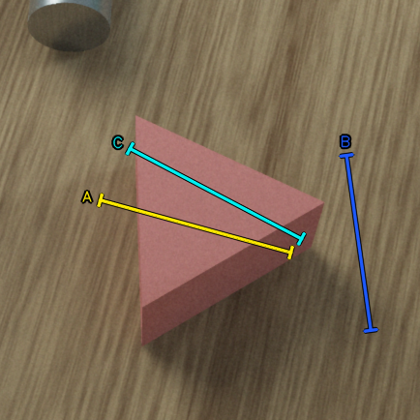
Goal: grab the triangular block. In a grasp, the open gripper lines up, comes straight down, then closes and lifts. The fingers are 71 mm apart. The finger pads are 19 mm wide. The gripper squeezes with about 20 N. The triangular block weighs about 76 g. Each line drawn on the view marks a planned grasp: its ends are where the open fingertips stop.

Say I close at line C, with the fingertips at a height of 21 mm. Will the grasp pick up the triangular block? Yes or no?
No
